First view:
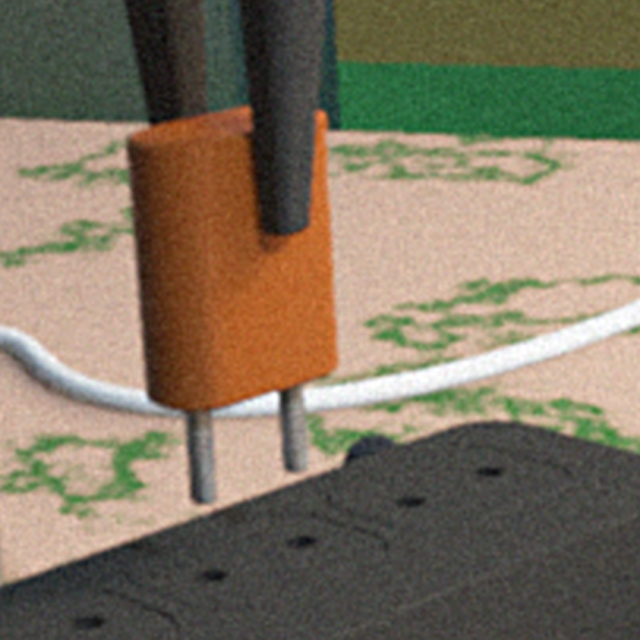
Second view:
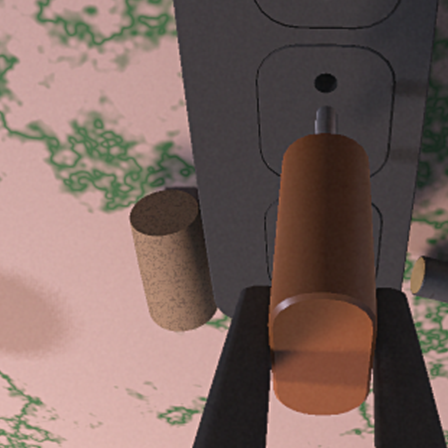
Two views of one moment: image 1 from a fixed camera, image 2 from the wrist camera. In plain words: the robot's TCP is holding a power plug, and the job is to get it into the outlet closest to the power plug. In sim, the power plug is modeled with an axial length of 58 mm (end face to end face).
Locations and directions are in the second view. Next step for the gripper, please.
It's lined up and straight, so guide it straight in.
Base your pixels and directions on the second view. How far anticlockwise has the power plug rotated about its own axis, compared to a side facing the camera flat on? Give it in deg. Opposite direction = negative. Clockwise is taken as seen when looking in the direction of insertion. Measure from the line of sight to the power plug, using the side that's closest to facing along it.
0
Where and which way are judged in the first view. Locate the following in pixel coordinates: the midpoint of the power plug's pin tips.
[250, 485]
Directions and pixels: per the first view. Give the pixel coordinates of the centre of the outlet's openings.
[257, 559]
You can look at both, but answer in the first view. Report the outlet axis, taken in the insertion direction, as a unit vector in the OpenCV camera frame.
[0.05, 0.95, 0.30]
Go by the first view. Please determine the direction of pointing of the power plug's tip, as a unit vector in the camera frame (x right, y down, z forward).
[0.05, 0.95, 0.29]
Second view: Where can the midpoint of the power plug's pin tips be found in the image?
[326, 148]
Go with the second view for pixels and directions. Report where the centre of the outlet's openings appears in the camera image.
[325, 117]
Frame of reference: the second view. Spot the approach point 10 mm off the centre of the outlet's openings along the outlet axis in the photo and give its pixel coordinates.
[324, 142]
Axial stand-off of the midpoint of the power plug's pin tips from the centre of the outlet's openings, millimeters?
12.4 mm
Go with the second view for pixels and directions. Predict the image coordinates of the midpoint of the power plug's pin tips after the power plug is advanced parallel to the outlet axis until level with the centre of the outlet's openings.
[326, 117]
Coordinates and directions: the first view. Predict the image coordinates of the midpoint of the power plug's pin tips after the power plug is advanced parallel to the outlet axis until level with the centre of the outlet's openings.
[255, 558]
